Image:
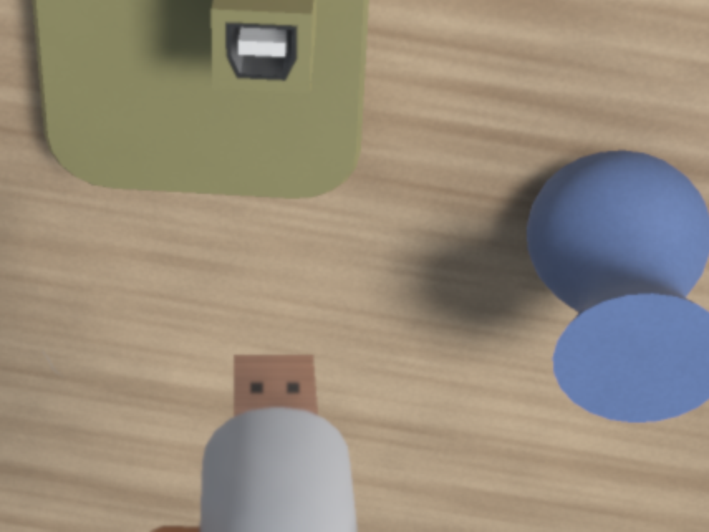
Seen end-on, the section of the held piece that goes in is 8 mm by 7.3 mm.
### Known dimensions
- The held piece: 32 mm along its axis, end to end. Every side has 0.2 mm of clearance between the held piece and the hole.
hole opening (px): (261, 51)
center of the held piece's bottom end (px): (272, 383)
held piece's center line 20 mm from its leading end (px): (278, 521)
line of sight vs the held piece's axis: 37°
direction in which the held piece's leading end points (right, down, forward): [-0.02, -0.39, 0.92]
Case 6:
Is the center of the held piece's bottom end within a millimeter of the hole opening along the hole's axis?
no
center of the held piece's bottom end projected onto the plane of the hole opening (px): (306, 53)
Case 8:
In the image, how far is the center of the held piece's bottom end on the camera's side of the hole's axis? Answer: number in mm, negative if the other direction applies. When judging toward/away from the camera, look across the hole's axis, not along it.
1
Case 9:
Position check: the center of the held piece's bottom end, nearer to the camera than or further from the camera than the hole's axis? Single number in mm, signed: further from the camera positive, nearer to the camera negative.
-1
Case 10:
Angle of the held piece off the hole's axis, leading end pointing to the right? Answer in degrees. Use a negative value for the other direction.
-5
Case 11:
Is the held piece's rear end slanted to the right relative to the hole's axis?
yes
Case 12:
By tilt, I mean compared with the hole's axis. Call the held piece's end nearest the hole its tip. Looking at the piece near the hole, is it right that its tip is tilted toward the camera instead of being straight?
No
